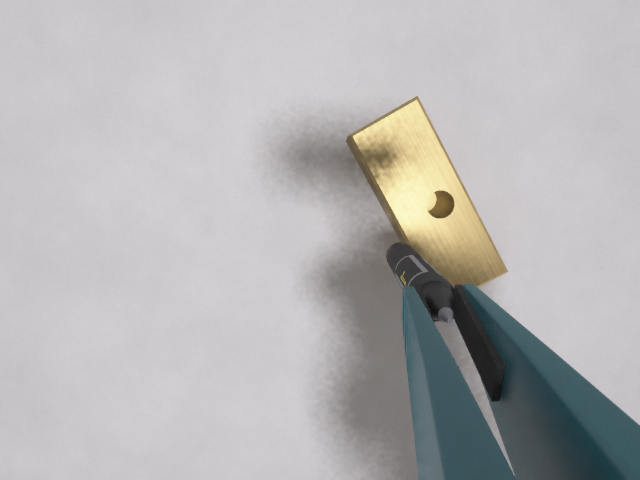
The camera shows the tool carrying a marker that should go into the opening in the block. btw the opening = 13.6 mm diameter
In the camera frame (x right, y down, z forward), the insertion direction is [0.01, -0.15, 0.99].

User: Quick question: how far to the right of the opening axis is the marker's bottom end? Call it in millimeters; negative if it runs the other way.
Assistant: -20.5

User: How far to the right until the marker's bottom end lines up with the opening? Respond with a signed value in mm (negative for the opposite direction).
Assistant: 20.5

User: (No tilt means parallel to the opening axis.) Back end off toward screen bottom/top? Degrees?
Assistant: Toward screen top, 2°

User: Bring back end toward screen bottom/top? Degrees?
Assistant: Toward screen bottom, 2°

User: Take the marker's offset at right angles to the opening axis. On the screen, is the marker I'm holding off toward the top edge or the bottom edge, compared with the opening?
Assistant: bottom

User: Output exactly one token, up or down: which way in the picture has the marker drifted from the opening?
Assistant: down

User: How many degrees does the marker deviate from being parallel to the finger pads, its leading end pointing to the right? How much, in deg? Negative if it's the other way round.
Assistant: 2

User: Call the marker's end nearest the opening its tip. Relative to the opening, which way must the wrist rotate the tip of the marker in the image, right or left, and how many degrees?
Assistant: Left, 2 degrees

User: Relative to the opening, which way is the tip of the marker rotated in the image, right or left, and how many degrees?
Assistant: Right, 2 degrees

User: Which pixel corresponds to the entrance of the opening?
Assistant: (440, 204)

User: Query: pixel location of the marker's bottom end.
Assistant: (399, 255)

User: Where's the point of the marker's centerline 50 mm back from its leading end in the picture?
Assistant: (417, 278)

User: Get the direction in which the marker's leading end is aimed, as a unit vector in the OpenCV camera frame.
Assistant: [0.04, -0.12, 0.99]

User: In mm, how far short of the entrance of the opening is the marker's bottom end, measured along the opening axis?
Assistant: Hard to tell from nearly end-on: roughly 1 to 23 mm. A side view would settle it.

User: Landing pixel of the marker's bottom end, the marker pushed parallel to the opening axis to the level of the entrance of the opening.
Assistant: (396, 251)

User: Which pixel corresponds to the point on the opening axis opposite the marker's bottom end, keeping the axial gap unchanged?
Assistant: (446, 206)

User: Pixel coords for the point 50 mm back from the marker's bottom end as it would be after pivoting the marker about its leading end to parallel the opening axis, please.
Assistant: (421, 282)

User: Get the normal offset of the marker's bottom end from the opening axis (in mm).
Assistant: 30.7 mm

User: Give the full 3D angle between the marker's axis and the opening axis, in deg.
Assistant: 2 degrees
